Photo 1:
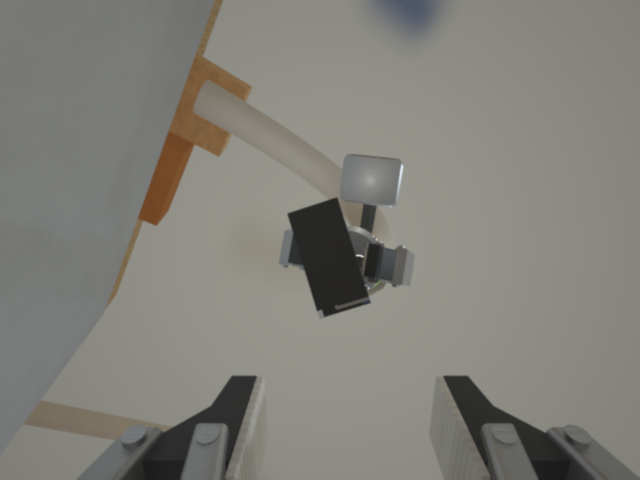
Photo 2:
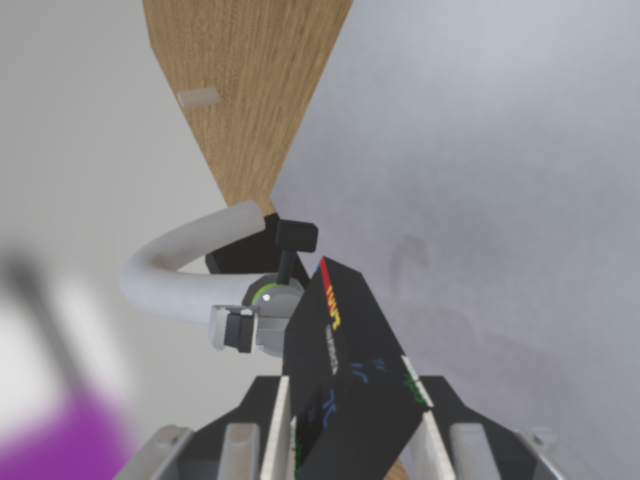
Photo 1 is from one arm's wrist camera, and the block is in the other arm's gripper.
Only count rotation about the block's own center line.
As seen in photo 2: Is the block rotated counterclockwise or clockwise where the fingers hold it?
clockwise

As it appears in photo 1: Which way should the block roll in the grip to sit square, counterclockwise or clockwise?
clockwise
